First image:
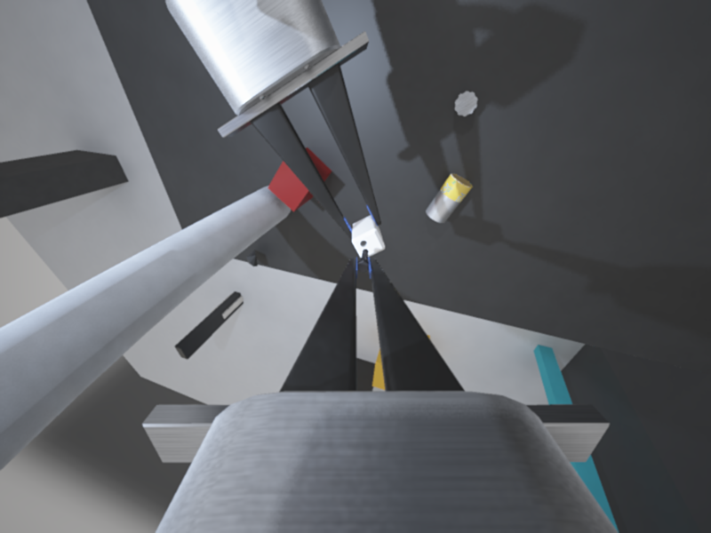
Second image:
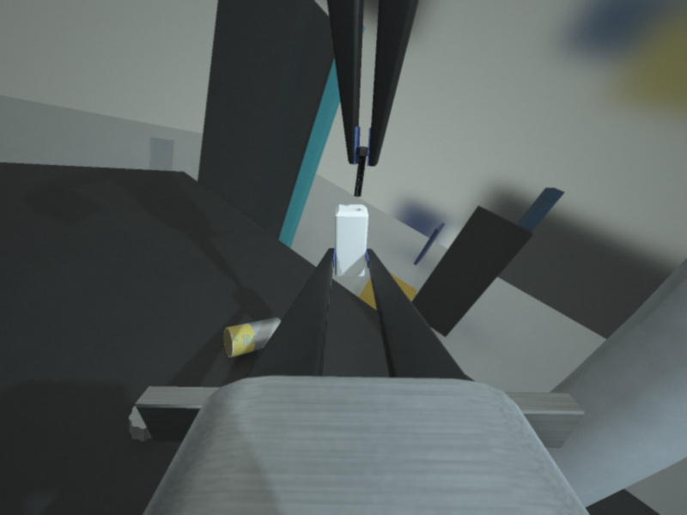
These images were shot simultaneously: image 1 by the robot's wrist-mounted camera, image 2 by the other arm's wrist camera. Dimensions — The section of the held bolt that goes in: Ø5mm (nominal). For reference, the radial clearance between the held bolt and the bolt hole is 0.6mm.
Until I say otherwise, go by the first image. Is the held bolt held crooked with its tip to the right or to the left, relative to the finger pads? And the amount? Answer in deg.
right, 5°

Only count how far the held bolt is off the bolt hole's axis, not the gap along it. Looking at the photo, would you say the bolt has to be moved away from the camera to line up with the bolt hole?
No

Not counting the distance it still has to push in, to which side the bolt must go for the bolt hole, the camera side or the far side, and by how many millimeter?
To the camera side, 3 mm.

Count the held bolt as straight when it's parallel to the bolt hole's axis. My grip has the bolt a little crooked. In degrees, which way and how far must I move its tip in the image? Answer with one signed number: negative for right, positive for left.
5°

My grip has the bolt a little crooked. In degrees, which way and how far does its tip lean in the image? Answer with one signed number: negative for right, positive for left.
-5°
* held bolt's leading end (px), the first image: [365, 251]
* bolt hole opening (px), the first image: [363, 243]
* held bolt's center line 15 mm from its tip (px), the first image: [364, 258]
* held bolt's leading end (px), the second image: [357, 196]
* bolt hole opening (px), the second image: [356, 209]
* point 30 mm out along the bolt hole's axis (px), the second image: [358, 160]
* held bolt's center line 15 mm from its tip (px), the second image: [360, 172]
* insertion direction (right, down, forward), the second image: [-0.02, 0.87, 0.50]
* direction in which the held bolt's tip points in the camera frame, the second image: [-0.10, 0.84, 0.53]
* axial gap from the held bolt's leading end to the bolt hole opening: 8 mm
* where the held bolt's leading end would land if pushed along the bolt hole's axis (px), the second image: [356, 207]
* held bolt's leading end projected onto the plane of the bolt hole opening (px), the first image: [365, 247]
